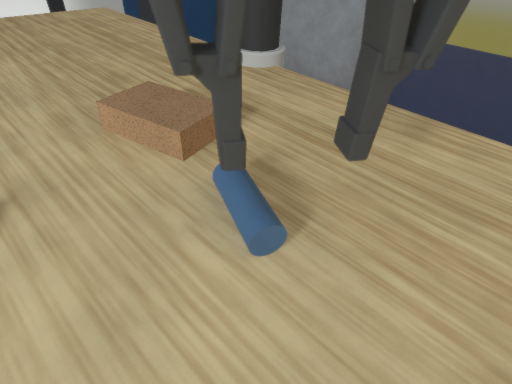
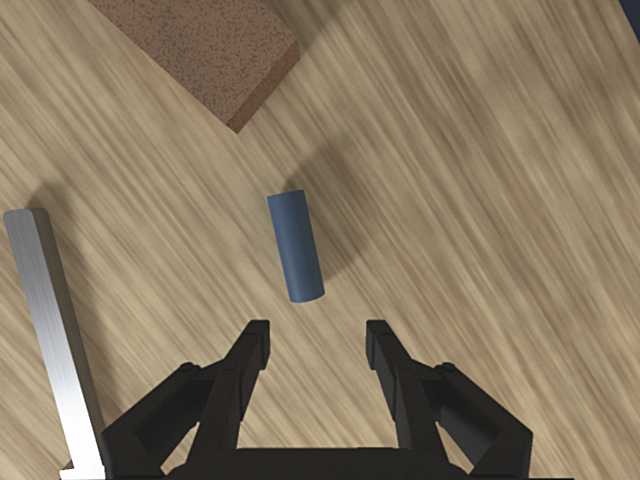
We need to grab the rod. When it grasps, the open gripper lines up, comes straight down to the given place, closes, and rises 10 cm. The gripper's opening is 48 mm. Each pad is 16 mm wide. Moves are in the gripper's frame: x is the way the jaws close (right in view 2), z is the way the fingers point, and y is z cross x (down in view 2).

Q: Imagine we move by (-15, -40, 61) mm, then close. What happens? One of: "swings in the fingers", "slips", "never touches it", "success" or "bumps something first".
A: success

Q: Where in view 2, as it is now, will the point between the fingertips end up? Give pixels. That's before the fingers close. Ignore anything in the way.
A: (296, 241)

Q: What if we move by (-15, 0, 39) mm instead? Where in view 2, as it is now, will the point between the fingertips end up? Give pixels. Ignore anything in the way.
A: (293, 308)

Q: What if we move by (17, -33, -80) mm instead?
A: (391, 364)
